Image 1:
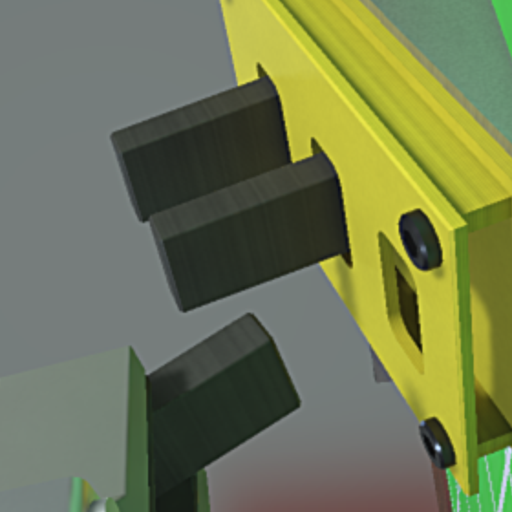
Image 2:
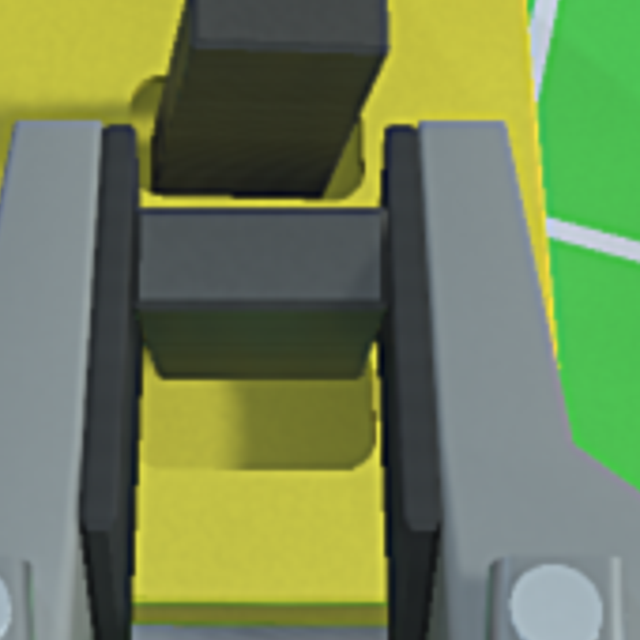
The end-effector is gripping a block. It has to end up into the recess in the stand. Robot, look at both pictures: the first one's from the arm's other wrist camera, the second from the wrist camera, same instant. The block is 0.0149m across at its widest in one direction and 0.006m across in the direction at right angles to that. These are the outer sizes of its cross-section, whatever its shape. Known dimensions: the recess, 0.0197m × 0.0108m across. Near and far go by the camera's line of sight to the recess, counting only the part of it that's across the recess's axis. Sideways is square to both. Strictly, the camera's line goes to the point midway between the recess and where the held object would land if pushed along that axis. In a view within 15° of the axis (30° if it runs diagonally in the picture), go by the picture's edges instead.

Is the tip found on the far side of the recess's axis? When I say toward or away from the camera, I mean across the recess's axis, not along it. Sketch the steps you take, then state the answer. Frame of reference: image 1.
Image 1: tip at (277, 358), recess at (401, 304)
Image 2: tip at (260, 337), recess at (251, 400)
Let g be the gap along the axis, d the offset away from image 1's camera, and s the offset downward in image 1
s ≈ 1.0 mm
In image 1 it looks 16.7 mm out along the axis: 0.97 g + 0.25 d = 16.7
In image 2 it looks -1.4 mm across the axis (right is positive): -0.97 d - 0.24 s = -1.4
Solving: g = 16.9 mm, d = 1.2 mm
Answer: Yes

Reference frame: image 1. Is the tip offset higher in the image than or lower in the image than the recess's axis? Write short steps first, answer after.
Tip at (277, 358), recess at (401, 304)
Gap along the axis ≈ 16.9 mm
Pushed straight in, it lands at (401, 312)
Its miss has a component of 8.0 px down in the image
Scale that way ≈ 7.95 px/mm
Offset = 8.0 / 7.95 = 1.0 mm
Answer: Lower

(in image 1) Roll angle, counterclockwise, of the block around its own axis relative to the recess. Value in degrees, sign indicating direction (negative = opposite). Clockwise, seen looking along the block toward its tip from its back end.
-1
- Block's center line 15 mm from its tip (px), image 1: (178, 421)
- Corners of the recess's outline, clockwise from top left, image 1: (376, 222), (415, 276), (425, 383), (388, 327)
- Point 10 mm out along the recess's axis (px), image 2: (269, 365)
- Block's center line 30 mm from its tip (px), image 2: (260, 268)
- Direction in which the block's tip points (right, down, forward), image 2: [0.00, 0.35, 0.94]
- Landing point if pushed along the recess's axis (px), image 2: (231, 399)

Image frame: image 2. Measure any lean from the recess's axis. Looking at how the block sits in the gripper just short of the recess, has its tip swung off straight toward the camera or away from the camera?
Its tip has swung 11° away from the camera.
